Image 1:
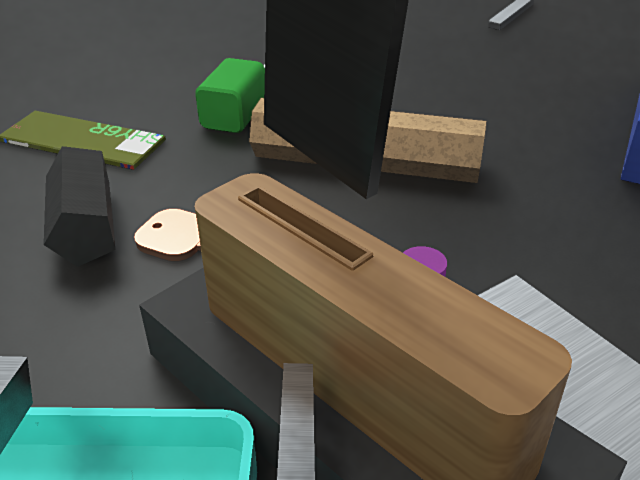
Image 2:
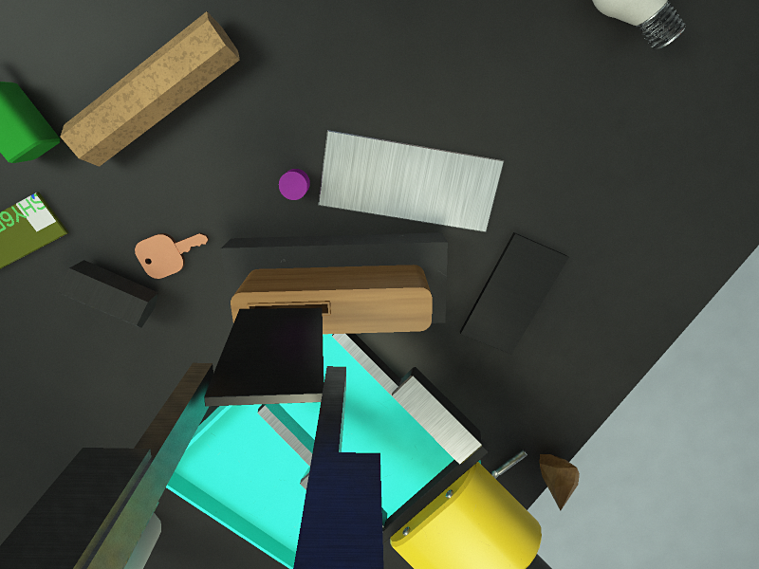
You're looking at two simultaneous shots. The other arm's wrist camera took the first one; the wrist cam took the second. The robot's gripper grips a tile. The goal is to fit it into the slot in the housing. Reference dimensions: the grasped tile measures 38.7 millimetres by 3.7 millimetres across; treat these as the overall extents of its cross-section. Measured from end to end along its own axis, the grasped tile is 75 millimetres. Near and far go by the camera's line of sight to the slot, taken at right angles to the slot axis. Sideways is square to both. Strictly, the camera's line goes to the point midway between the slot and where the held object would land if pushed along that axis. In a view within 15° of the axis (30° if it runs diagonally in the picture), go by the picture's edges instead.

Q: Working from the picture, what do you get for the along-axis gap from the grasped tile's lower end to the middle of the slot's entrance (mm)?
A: 16 mm
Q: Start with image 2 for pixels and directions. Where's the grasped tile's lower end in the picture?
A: (281,311)
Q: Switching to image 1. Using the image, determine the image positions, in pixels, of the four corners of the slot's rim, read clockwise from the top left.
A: (243,195), (258,187), (367,252), (352,262)
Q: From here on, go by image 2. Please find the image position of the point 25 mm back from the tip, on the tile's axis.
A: (277,334)
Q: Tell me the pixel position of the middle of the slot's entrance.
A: (288,309)
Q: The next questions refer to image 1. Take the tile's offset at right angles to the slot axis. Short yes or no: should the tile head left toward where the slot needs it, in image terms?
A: Yes
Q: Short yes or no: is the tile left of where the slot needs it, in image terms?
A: No
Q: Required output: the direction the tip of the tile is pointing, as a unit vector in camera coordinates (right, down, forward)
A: [-0.07, 0.74, 0.66]
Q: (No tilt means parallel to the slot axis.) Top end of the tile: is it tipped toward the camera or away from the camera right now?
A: toward
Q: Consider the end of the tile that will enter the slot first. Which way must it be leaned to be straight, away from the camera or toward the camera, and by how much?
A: Toward the camera, 4°
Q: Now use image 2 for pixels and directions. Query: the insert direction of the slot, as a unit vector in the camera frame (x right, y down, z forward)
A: [-0.02, -0.35, 0.94]
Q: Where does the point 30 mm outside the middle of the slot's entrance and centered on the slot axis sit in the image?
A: (278,336)
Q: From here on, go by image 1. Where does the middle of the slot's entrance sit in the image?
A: (302,222)
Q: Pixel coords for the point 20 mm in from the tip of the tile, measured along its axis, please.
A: (323,86)
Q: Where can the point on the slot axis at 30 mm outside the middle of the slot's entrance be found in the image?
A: (298,118)
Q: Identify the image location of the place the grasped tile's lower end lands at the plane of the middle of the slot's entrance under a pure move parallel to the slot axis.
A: (318,211)
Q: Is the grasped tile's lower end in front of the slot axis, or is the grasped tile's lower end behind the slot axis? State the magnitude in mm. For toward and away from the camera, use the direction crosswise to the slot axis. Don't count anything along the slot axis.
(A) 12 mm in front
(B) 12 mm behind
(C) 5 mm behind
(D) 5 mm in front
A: C
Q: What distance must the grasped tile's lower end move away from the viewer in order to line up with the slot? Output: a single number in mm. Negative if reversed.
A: -5
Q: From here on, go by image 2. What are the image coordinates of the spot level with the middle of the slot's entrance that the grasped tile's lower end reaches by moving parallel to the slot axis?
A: (287,298)
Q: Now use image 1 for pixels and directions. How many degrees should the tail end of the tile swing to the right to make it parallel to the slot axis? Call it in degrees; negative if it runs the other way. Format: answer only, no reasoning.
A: -5
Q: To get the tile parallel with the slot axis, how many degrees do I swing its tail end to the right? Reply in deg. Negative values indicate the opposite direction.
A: -5
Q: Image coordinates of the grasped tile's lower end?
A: (317,157)
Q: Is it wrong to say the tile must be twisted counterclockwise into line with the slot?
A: No
